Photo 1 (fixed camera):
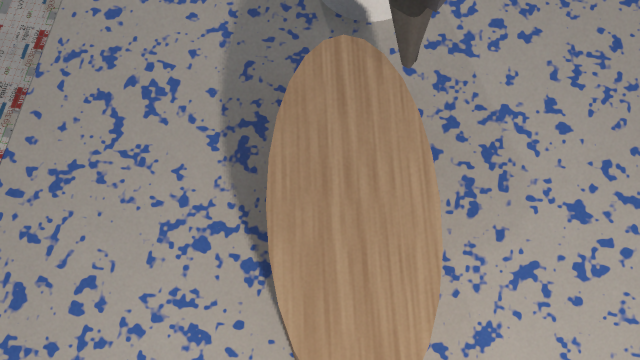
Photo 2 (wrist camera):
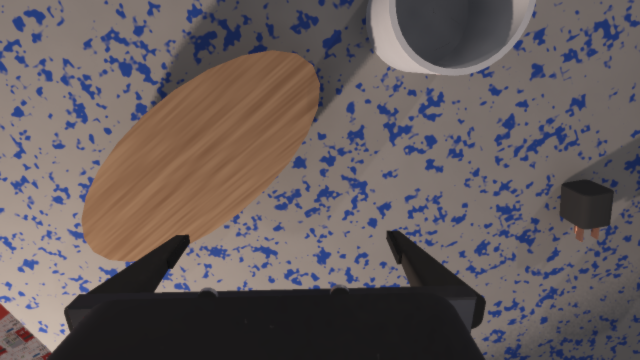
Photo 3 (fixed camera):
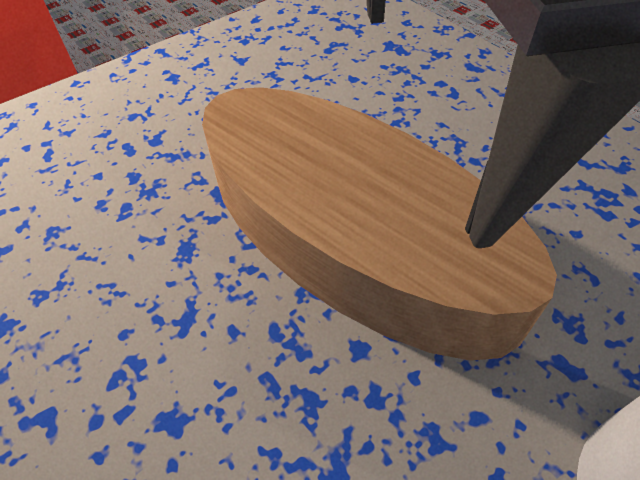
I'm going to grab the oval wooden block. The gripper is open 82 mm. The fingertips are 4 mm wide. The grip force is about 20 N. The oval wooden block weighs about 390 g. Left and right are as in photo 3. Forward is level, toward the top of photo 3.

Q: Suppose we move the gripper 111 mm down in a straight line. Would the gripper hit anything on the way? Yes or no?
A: Yes
